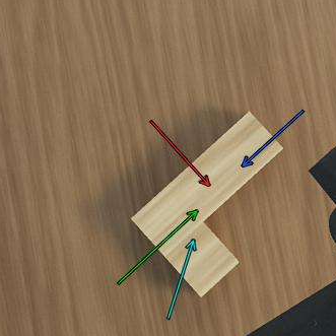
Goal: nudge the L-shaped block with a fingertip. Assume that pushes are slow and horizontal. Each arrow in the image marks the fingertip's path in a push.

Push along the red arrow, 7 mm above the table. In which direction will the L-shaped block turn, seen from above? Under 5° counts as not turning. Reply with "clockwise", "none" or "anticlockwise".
clockwise
